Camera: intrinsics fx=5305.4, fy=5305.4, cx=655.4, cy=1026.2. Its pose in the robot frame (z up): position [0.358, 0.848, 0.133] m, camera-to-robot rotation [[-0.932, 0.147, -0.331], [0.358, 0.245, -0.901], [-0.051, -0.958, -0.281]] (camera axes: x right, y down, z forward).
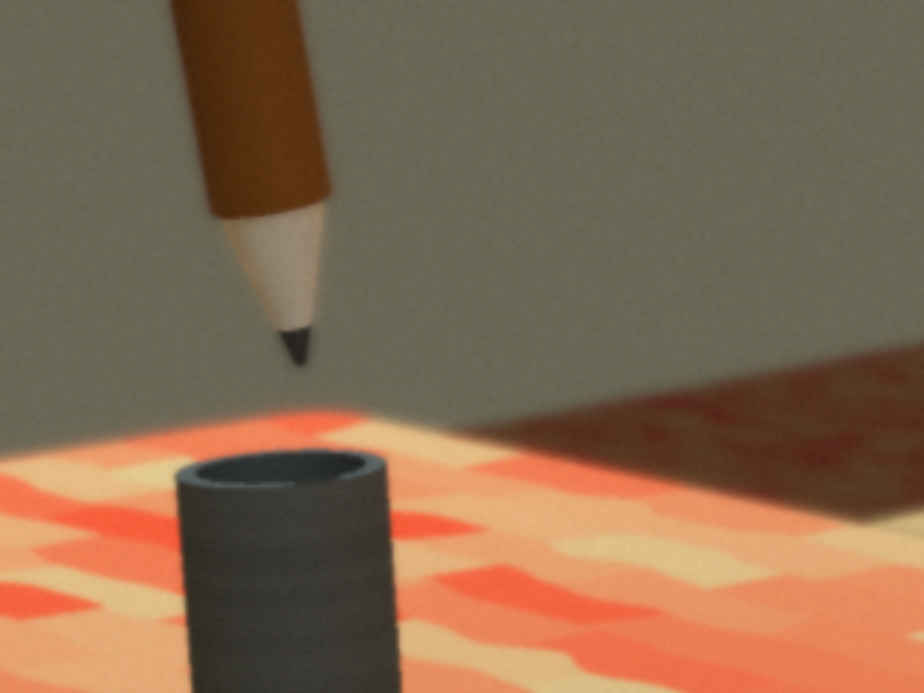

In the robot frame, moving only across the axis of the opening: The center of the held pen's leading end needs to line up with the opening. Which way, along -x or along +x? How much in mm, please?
+x, 2.8 mm
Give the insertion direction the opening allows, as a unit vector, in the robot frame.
[0.00, 0.00, -1.00]
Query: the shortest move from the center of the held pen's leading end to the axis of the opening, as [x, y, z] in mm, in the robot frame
[2.8, 1.3, 0.0]
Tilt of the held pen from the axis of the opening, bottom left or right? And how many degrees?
Right, 6.4°
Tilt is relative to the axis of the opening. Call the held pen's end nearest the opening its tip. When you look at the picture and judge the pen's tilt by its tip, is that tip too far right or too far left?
The tip is too far right.
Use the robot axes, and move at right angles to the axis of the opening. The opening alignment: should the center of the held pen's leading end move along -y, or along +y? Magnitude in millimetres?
+y, 1.3 mm
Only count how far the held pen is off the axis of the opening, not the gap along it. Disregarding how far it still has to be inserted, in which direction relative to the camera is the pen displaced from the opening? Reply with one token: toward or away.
away
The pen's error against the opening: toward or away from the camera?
Away
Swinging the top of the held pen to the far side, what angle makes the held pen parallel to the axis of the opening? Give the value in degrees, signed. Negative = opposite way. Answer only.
+3.2
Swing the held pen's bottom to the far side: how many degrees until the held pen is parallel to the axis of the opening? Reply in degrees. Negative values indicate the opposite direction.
-3.2
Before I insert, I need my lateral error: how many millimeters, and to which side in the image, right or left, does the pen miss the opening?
2.3 mm, right
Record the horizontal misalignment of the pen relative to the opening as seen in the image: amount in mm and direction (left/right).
2.3 mm right
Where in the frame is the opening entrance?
(280, 467)
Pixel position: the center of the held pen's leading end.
(301, 366)
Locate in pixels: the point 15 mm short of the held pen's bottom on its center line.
(268, 187)
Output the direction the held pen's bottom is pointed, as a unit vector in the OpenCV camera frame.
[0.16, 0.93, 0.34]
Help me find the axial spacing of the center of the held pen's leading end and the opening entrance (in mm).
7.9 mm
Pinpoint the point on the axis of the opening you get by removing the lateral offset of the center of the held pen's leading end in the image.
(273, 371)
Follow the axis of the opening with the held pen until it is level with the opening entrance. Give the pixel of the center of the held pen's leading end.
(308, 461)
